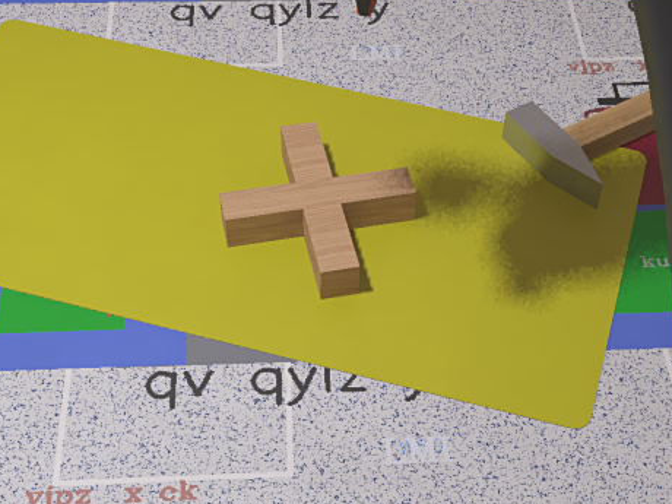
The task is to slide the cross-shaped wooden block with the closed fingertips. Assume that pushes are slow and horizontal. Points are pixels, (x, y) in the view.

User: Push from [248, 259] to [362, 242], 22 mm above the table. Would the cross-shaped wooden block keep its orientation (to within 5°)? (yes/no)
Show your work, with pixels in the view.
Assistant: In the view, it goes mostly right.
The center of mass is at [318, 206]. Projected to the push's height, it's at [318, 198].
The push's line passes below the center of mass.
Pushing right, below the center of mass, turns it counterclockwise.
Answer: no
